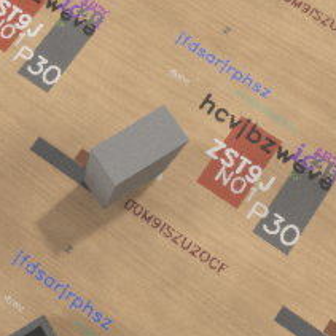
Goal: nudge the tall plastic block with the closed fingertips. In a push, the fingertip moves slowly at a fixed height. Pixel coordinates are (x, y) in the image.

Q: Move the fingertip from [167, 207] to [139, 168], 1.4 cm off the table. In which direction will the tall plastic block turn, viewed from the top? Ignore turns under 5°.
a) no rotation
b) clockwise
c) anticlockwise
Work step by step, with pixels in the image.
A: In the image, it goes mostly up.
The center of mass is at [130, 162]. Projected to the push's height, it's at [126, 170].
The push's line passes right of the center of mass.
Pushing up, right of the center of mass, turns it counterclockwise.
Answer: c
